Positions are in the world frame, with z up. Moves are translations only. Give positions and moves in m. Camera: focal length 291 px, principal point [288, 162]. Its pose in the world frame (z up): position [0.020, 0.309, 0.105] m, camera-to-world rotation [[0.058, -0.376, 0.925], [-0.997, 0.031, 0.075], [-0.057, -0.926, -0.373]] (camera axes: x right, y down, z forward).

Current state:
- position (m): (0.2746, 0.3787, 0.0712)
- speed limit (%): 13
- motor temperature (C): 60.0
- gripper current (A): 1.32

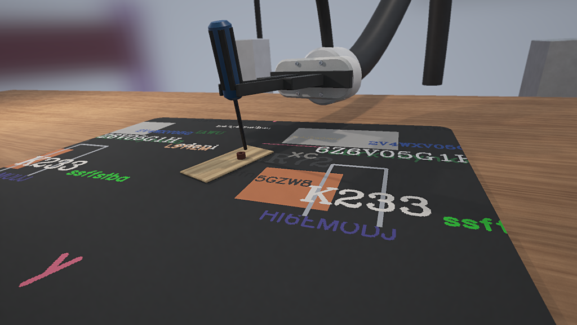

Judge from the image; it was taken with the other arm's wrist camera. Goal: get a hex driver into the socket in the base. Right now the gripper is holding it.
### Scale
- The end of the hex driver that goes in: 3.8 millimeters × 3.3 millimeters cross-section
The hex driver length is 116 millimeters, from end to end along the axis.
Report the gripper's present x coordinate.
0.2746 m

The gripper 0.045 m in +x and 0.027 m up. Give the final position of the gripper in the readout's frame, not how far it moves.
(0.3196, 0.3787, 0.0982)
